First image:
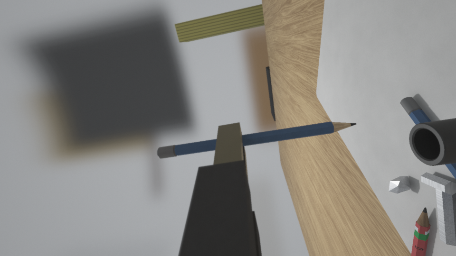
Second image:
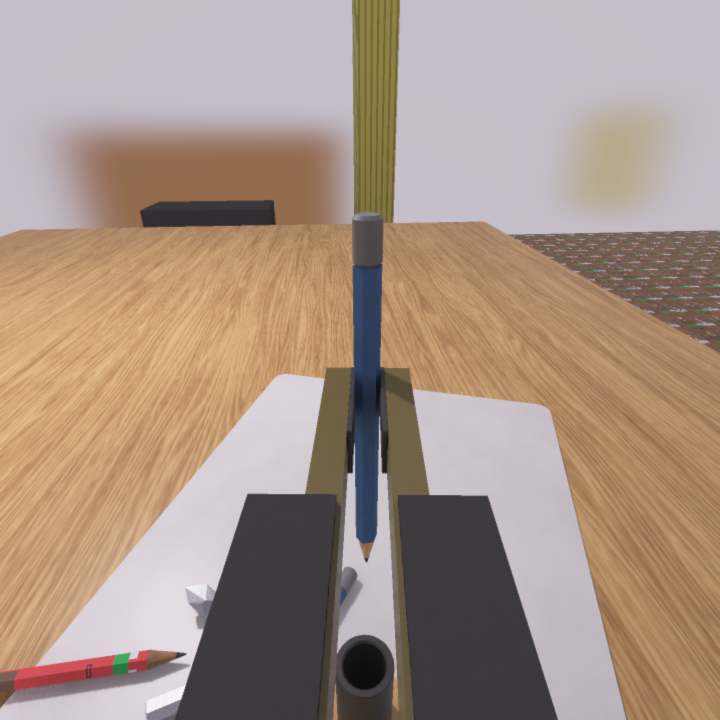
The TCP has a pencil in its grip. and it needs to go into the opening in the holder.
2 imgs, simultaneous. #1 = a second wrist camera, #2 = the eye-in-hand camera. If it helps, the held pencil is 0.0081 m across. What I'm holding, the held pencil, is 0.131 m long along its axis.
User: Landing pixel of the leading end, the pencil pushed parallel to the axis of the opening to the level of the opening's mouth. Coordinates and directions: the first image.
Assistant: (389, 118)
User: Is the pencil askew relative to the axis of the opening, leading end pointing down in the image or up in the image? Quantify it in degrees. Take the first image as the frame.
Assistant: 0°
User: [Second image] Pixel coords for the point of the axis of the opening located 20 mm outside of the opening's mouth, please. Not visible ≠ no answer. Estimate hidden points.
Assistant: (364, 630)
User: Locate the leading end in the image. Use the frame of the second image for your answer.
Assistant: (366, 561)
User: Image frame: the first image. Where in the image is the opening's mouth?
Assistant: (424, 144)
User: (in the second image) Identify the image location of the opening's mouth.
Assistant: (364, 664)
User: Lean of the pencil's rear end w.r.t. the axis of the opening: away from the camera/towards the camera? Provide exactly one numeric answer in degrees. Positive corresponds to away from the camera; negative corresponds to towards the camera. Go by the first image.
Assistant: 0
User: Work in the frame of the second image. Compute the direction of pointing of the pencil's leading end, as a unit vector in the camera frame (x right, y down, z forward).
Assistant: [0.00, 0.89, 0.46]
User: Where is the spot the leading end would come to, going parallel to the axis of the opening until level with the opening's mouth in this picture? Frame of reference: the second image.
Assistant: (366, 593)
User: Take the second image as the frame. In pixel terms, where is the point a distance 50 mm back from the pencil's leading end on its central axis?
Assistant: (366, 462)
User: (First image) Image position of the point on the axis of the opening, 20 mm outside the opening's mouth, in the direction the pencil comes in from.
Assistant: (381, 150)
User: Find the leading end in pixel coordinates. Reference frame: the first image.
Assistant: (356, 123)
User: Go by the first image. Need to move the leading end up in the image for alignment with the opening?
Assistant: no
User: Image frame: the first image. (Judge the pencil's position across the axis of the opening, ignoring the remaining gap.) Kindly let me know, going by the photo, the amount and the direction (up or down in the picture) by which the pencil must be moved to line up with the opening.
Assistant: Down, 16.4 mm
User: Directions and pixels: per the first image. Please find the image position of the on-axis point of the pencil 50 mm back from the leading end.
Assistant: (275, 135)
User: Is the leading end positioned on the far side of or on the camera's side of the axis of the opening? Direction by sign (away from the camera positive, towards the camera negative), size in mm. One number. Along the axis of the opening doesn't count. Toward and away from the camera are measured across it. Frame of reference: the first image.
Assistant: 21.8
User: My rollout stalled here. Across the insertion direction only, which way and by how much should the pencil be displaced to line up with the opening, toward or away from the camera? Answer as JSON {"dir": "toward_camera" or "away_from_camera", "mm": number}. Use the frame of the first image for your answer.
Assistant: {"dir": "toward_camera", "mm": 21.8}
